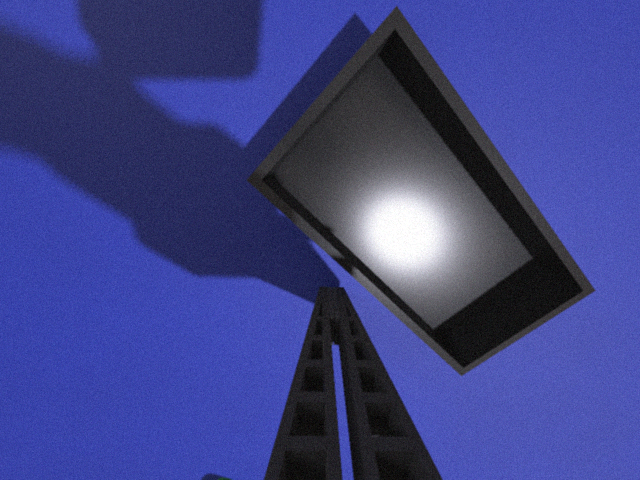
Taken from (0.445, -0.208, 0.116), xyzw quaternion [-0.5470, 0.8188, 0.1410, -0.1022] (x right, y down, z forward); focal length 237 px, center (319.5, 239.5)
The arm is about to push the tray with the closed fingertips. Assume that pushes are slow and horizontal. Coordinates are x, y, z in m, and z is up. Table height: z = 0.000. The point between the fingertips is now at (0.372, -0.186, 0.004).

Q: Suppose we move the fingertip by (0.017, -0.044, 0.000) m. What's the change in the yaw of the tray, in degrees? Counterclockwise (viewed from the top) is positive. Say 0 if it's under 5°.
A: 0

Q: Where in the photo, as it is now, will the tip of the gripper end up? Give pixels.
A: (398, 244)

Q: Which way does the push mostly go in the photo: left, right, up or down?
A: right

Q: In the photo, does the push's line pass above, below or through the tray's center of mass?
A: Through it
